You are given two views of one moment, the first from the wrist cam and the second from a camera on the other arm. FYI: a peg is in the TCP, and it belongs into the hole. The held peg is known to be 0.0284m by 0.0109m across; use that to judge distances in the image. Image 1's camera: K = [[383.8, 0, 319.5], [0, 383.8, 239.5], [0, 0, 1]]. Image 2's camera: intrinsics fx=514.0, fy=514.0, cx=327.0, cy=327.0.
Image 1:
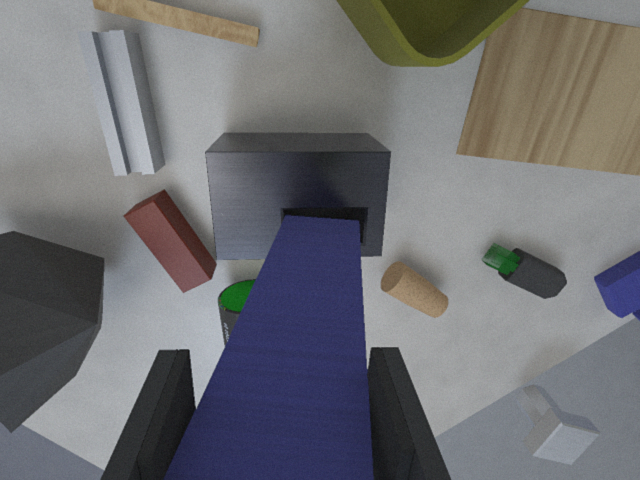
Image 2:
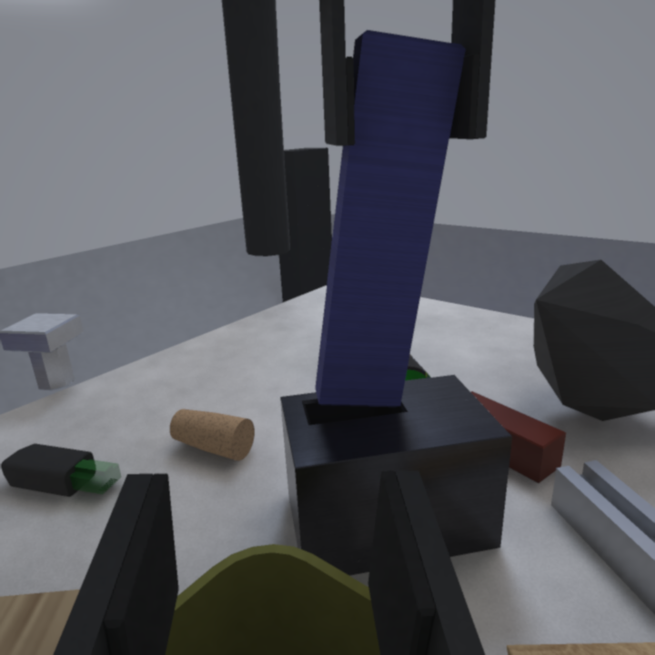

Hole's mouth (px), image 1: (324, 227)
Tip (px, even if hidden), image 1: (321, 230)
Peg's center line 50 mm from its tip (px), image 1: (308, 298)
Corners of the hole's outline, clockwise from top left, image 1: (283, 210), (365, 209), (363, 243), (284, 245)
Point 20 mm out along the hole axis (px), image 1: (329, 249)
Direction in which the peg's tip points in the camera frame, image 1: [0.07, -0.40, 0.92]
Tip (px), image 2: (356, 399)
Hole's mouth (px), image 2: (353, 406)
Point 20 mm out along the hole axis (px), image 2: (351, 354)
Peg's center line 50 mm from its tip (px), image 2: (377, 260)
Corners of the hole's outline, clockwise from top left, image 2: (304, 401), (391, 390), (404, 410), (310, 423)
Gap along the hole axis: 2.2 mm
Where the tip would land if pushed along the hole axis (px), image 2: (356, 405)
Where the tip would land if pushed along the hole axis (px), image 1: (321, 227)
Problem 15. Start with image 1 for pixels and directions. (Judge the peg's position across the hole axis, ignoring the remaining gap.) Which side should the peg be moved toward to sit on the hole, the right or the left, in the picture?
right
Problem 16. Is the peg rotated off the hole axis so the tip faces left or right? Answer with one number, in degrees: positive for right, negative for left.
8
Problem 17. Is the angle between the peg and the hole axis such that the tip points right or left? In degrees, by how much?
Right, 8°
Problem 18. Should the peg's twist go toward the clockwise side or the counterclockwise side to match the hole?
counterclockwise
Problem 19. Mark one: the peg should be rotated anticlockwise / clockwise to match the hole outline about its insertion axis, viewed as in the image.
anticlockwise
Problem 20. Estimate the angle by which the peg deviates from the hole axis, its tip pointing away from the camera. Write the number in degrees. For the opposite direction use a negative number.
3
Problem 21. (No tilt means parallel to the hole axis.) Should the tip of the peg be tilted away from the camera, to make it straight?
No
